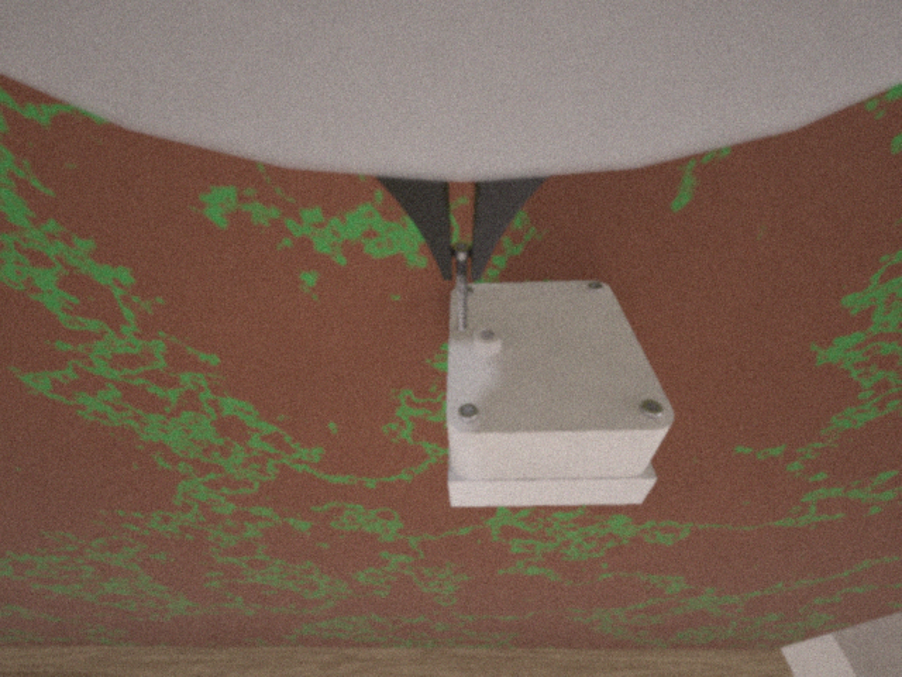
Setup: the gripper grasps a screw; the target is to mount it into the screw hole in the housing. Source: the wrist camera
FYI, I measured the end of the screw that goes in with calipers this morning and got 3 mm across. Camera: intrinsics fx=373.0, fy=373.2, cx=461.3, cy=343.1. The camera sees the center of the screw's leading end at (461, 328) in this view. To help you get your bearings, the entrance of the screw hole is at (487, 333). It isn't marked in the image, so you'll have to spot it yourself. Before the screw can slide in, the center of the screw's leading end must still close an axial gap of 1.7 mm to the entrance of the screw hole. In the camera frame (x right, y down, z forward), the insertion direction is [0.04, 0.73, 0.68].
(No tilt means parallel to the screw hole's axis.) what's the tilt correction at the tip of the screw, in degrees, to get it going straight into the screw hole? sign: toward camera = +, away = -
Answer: +4°

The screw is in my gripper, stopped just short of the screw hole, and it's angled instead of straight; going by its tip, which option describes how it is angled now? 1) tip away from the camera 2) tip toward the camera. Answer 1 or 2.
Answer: 1

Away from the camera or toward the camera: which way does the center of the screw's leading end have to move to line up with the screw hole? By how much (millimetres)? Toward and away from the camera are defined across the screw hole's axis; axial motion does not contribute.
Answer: toward, 0.7 mm

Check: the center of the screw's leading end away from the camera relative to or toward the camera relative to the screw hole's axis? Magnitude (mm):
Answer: away, 0.7 mm
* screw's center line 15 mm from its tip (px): (461, 286)
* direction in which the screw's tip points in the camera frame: [0.00, 0.69, 0.72]
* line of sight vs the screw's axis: 46°
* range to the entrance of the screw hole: 10.7 cm
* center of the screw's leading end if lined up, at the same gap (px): (487, 329)
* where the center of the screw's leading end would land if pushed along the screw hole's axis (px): (462, 332)
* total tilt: 4°
